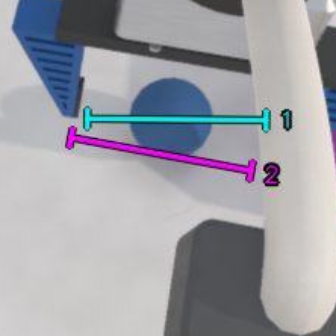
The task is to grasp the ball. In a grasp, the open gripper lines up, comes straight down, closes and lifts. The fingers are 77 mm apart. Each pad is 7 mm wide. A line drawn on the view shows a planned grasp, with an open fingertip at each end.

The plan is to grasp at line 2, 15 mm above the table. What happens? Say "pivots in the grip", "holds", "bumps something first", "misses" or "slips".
slips
